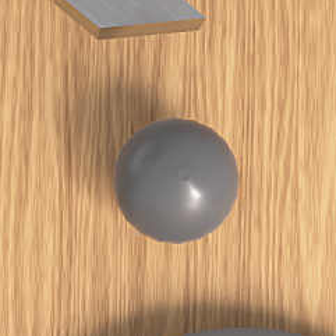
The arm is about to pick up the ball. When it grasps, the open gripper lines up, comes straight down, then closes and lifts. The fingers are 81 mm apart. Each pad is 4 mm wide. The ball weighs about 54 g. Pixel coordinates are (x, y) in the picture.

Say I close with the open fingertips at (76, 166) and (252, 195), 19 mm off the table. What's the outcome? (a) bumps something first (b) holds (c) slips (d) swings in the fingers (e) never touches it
b
